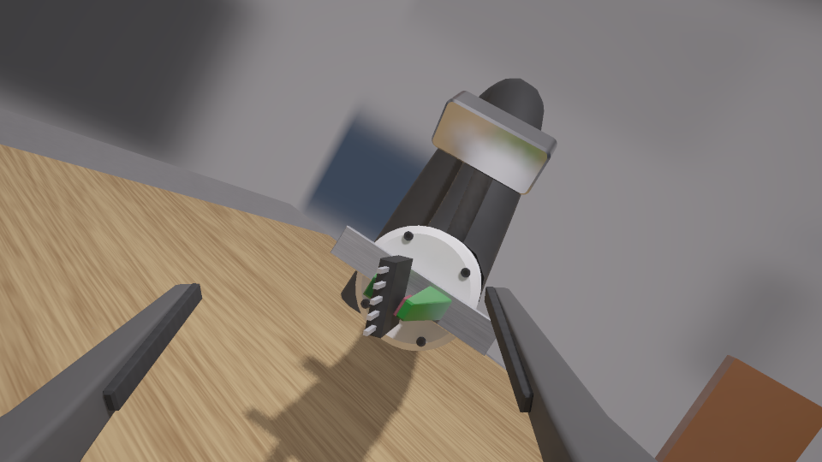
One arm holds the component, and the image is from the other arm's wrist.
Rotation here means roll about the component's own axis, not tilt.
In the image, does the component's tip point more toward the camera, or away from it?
toward
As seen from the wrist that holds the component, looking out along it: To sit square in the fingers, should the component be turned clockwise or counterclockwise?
counterclockwise
